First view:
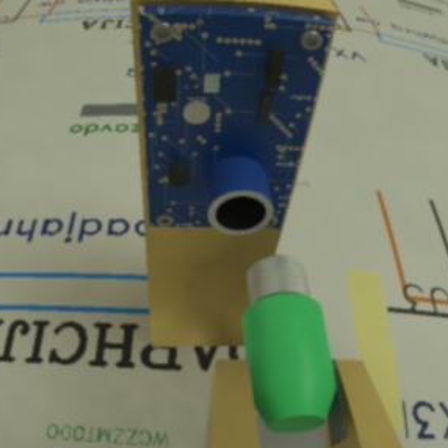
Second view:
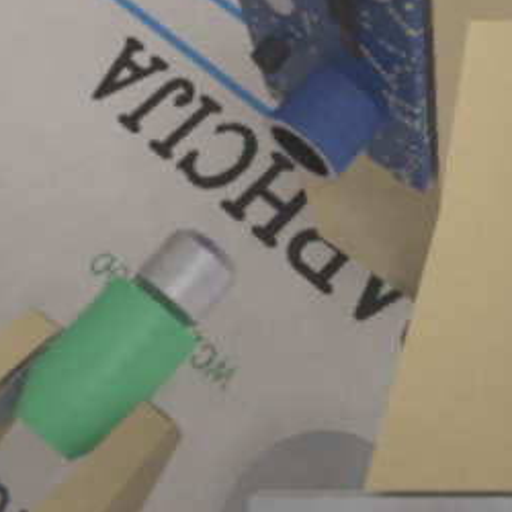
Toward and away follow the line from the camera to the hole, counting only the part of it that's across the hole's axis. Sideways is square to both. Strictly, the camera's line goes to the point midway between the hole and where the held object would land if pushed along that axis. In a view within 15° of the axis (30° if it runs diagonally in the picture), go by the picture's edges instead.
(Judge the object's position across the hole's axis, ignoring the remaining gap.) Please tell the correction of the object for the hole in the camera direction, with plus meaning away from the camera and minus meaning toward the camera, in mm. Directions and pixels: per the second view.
+11.1 mm
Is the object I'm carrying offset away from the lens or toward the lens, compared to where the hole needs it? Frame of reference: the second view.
It's offset toward the lens.
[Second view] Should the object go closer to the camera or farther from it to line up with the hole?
Farther
